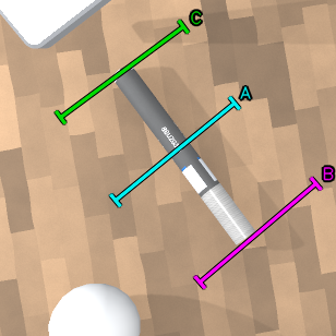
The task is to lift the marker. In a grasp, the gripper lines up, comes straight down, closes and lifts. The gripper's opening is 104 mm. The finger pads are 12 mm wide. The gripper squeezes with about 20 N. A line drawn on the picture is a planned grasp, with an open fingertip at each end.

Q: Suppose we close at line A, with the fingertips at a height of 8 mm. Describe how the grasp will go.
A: It's held firmly, and lifts cleanly.
